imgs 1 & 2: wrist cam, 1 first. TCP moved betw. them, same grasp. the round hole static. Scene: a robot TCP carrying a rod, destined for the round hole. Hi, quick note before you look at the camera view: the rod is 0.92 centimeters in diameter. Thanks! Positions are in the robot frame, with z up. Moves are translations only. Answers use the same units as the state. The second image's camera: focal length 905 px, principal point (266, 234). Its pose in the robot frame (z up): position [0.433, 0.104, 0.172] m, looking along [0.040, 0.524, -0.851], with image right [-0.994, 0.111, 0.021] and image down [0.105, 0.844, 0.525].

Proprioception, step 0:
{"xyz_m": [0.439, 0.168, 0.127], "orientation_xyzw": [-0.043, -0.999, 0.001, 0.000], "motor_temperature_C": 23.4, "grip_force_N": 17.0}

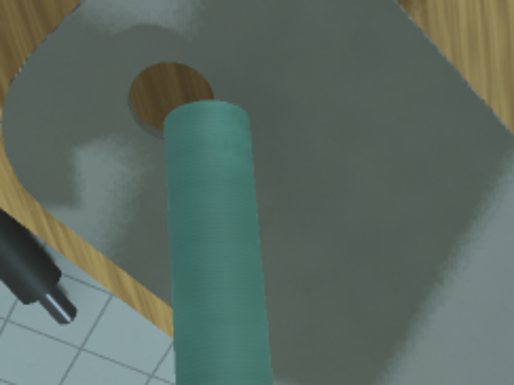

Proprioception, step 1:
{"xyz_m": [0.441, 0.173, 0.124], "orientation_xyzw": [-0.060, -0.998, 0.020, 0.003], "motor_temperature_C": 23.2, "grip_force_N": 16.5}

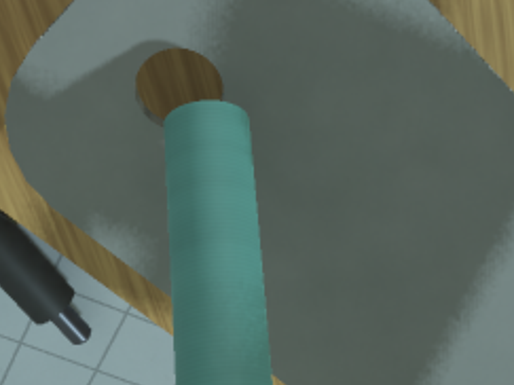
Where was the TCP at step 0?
[0.439, 0.168, 0.127]
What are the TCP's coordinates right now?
[0.441, 0.173, 0.124]
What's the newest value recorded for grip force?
16.5 N
